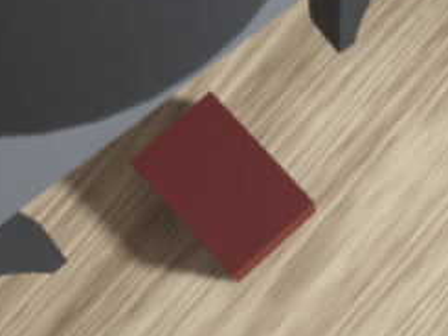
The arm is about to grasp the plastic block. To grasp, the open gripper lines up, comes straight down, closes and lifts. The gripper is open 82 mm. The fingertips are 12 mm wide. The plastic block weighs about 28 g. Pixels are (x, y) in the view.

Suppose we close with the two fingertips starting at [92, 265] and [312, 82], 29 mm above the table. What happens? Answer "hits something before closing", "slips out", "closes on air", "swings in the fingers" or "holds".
closes on air
